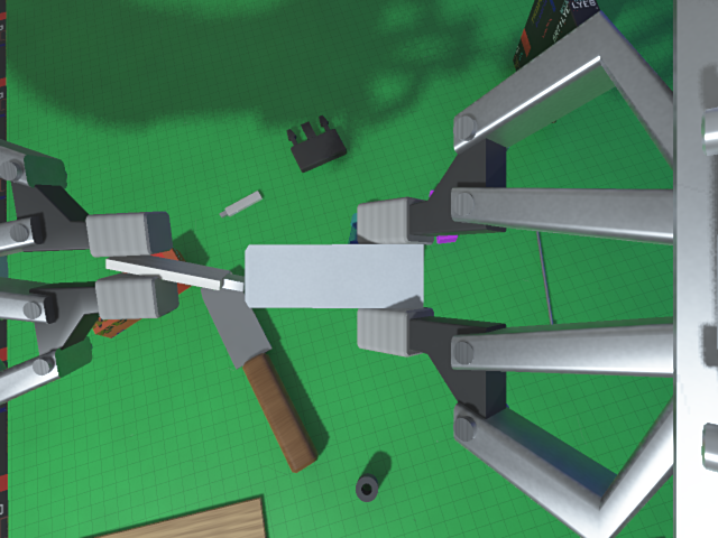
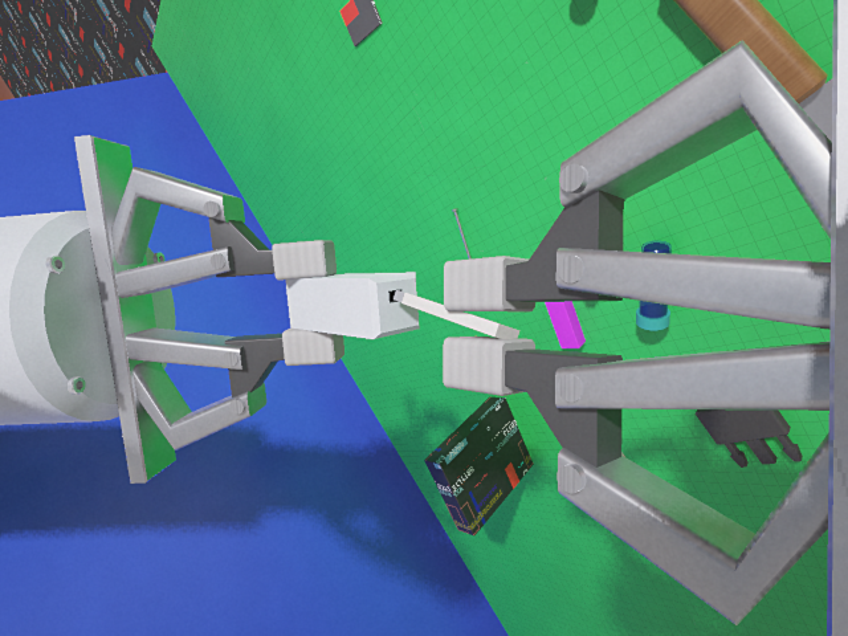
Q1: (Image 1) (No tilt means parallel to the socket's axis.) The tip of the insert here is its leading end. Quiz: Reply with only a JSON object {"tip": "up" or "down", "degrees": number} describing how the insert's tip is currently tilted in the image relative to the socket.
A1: {"tip": "down", "degrees": 11}
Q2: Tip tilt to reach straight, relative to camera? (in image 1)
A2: 3° toward the camera.
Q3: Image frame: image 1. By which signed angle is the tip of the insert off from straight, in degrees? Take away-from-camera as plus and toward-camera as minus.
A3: +3°
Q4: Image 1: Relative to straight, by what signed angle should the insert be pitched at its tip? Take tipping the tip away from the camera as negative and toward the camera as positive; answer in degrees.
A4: +3°
